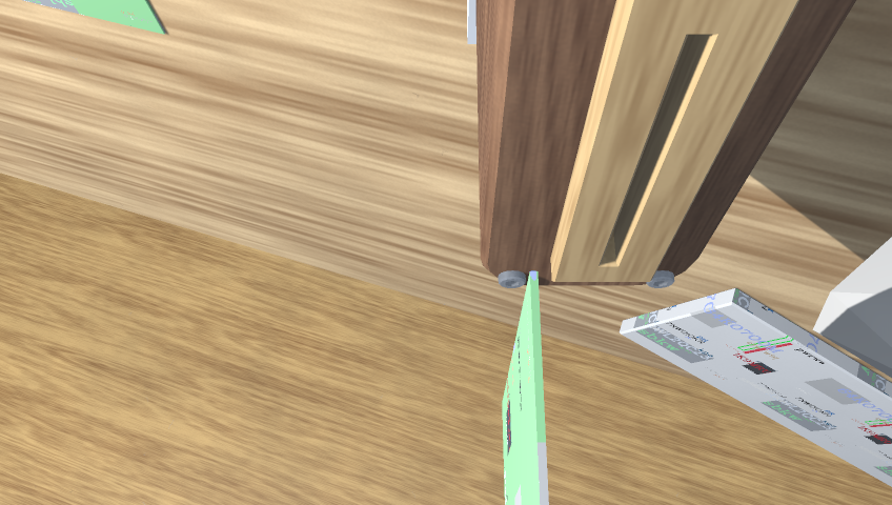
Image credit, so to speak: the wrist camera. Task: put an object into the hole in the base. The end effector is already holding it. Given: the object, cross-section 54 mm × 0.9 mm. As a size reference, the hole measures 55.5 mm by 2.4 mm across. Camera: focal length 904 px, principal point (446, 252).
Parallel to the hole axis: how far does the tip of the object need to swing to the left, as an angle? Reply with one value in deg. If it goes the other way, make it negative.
0
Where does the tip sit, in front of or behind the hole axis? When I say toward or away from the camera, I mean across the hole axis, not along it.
Behind
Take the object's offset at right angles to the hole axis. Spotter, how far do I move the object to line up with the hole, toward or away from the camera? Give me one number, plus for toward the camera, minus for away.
+16.5 mm
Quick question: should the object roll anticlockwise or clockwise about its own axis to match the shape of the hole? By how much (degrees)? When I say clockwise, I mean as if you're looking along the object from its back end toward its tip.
0 degrees
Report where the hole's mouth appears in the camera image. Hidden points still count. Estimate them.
(644, 176)
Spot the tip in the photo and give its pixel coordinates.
(516, 348)
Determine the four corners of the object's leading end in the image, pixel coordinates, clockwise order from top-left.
(528, 274), (536, 274), (508, 399), (502, 399)
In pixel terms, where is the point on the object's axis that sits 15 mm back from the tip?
(520, 457)
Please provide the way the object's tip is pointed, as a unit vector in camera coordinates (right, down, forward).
[0.00, -0.91, 0.42]
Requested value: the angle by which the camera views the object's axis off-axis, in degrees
71 degrees
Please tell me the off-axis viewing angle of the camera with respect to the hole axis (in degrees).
61 degrees
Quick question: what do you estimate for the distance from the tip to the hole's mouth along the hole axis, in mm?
16.3 mm
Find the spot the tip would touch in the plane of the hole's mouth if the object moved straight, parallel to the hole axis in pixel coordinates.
(512, 241)
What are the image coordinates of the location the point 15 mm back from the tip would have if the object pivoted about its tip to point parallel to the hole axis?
(520, 457)
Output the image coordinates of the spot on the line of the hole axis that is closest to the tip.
(657, 296)
